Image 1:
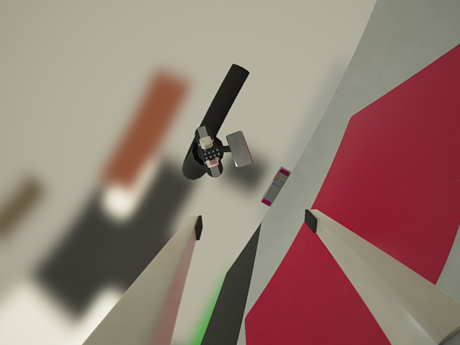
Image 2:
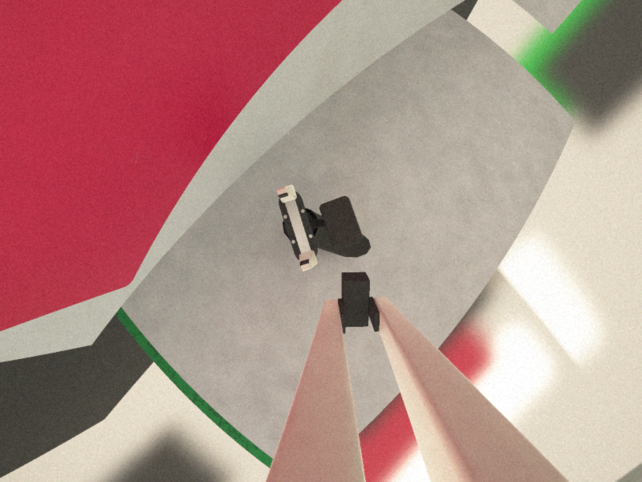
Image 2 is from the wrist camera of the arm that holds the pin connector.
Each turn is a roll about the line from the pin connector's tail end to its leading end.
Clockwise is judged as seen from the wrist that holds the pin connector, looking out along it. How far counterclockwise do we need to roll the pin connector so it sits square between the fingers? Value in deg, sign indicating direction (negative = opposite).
2
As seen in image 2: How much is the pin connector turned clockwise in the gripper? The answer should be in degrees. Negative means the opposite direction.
2
